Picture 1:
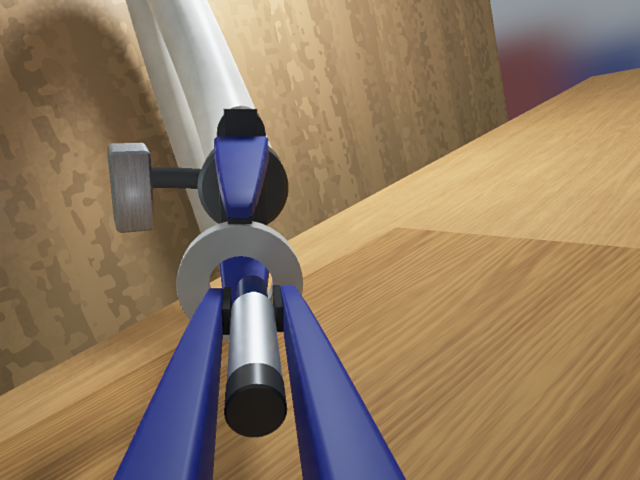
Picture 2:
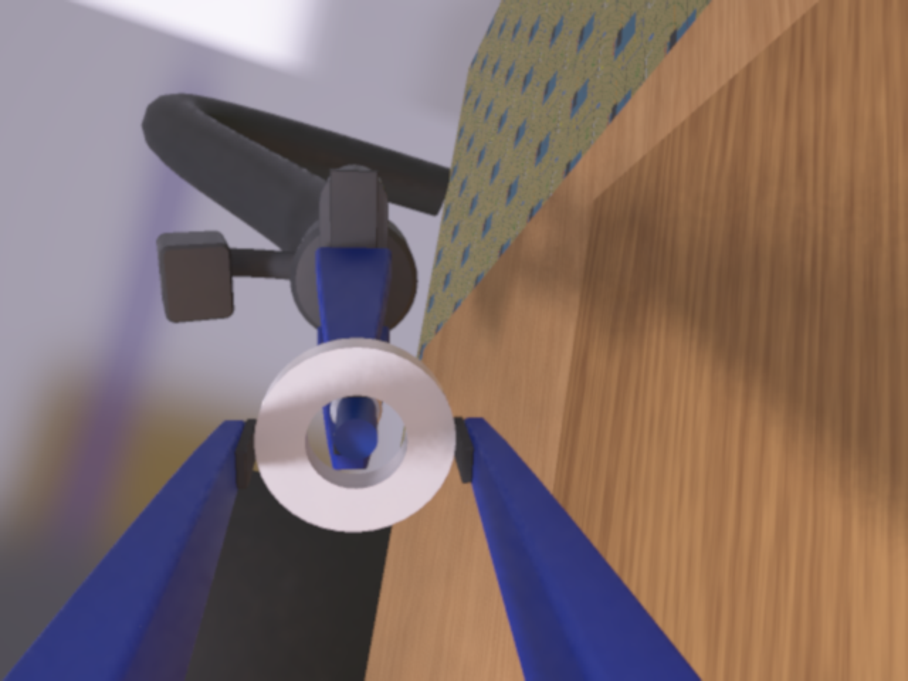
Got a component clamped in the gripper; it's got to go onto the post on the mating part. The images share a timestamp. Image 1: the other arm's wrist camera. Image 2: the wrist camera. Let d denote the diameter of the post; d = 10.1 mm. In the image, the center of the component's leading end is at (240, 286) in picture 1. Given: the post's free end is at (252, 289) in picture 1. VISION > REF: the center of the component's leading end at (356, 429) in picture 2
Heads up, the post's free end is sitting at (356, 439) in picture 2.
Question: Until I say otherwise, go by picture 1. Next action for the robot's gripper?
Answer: It's lined up and straight, so slide it straight on.
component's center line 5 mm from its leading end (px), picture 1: (240, 281)
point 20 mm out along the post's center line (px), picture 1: (251, 268)
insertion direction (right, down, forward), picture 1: [0.13, 0.30, -0.95]
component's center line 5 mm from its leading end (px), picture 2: (356, 438)
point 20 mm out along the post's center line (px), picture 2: (355, 480)
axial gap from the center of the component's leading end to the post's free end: 3 mm
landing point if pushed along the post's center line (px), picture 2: (356, 424)
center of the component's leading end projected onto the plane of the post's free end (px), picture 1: (240, 289)
